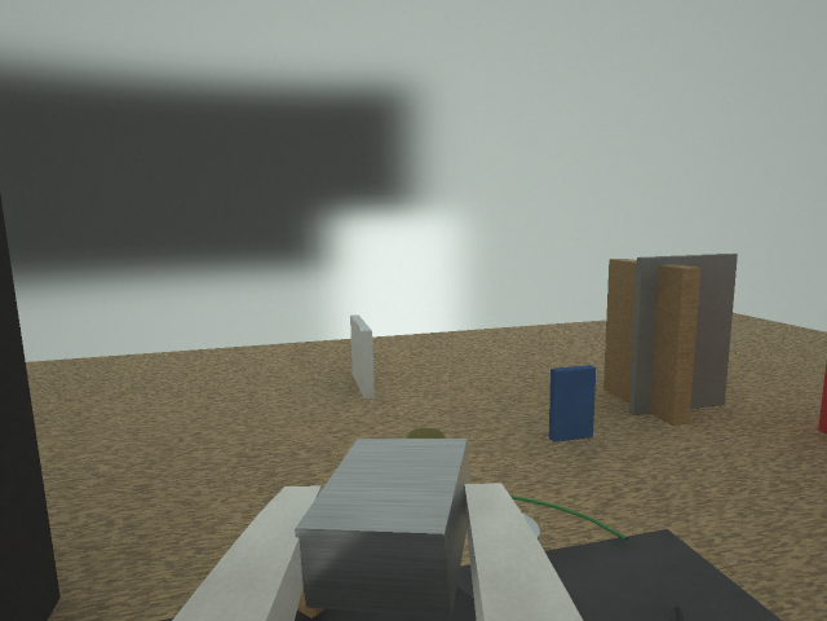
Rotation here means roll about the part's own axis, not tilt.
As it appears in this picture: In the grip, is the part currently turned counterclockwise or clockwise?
Counterclockwise
